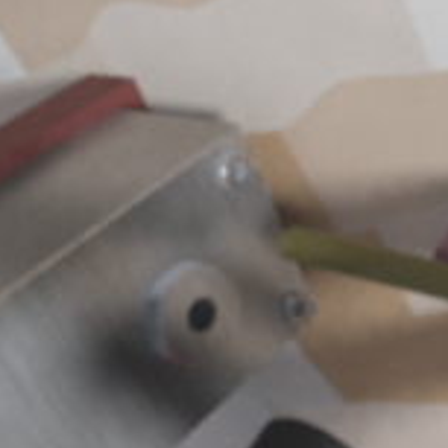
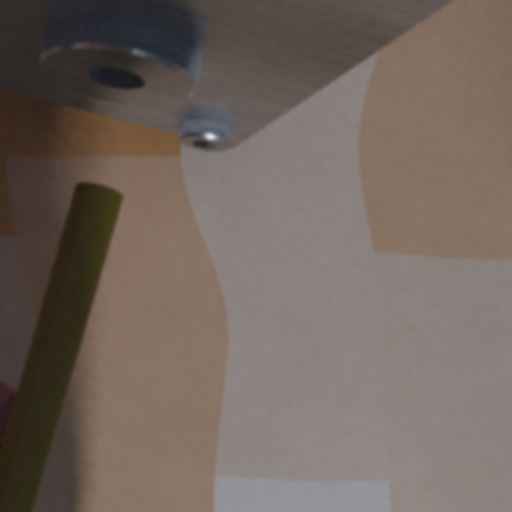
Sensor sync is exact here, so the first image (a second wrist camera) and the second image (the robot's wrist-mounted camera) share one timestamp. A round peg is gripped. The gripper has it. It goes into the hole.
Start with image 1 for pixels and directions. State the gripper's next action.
Swing the round peg's back end 2° up in the image and 3° toward the camera, pivoting on its leading end. Move the round peg 1.42 cm down in the image and 0.80 cm toward the camera. Then push it straight in.
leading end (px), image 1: (292, 243)
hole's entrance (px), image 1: (202, 314)
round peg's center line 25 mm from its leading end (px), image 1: (416, 274)
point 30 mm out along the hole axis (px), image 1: (346, 350)
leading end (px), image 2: (99, 191)
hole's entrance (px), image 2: (116, 78)
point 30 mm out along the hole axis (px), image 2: (52, 369)
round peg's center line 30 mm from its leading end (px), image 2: (26, 447)
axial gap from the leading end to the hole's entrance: 0.72 cm
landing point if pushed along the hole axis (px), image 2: (113, 127)
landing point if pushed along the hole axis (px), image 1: (260, 237)
